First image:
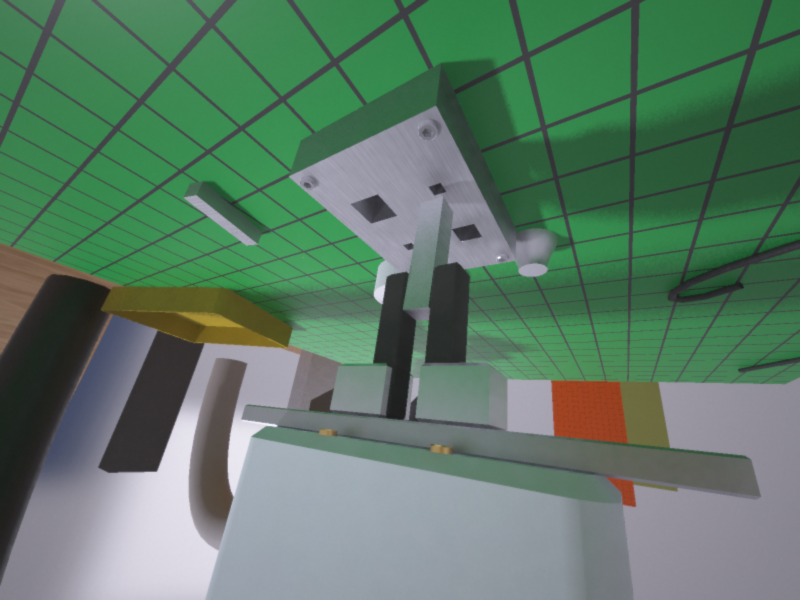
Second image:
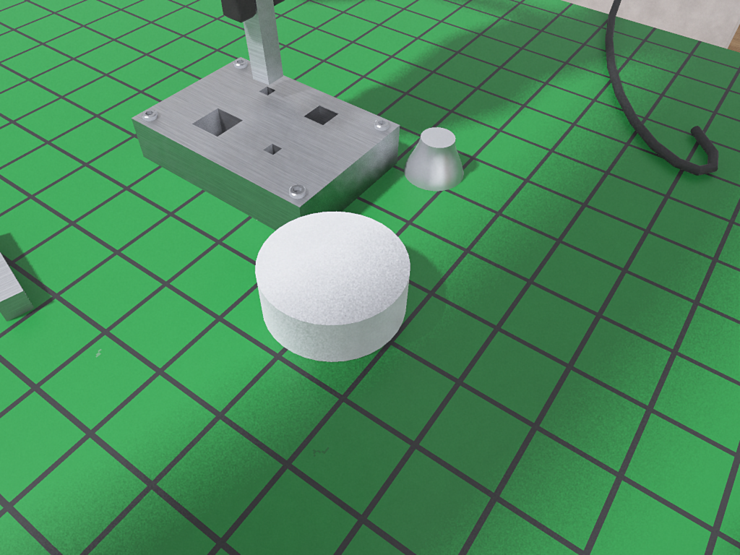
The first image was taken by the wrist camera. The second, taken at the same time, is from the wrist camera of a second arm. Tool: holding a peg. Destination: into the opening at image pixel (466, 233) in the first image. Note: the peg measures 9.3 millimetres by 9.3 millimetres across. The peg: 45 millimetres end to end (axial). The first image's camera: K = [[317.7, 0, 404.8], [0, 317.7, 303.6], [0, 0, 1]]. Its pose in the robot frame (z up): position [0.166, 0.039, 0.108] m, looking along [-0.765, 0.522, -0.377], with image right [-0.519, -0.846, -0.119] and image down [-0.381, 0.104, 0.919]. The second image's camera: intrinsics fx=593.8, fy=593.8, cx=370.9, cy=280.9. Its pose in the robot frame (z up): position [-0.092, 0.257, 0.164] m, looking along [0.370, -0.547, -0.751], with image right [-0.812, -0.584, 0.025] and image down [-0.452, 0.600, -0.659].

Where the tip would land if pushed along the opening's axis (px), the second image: (270, 92)
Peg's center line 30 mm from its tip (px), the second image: (257, 7)
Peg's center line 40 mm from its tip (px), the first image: (424, 301)
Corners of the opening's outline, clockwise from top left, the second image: (303, 116), (319, 105), (338, 113), (322, 124)
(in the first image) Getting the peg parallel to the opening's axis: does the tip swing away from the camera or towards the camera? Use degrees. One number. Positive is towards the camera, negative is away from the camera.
2
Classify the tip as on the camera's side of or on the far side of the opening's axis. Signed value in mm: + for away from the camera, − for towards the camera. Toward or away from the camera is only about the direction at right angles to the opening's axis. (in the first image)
-25.8
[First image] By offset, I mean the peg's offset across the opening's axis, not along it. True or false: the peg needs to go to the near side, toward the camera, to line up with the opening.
False
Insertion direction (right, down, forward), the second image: [-0.03, 0.66, 0.75]
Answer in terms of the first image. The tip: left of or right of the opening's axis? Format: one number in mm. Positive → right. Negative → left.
-13.0
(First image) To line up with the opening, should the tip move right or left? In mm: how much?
Right, 13.0 mm
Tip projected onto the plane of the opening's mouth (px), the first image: (438, 192)
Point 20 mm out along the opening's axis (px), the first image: (464, 271)
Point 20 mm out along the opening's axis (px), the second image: (319, 71)
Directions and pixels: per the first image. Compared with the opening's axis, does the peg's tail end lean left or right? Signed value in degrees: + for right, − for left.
-2
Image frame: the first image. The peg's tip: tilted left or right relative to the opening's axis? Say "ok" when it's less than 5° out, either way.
ok
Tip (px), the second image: (268, 77)
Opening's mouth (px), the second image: (321, 114)
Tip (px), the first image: (437, 207)
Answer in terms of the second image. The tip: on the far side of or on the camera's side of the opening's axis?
Far side
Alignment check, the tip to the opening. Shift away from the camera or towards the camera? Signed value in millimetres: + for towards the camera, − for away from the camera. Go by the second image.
19.5
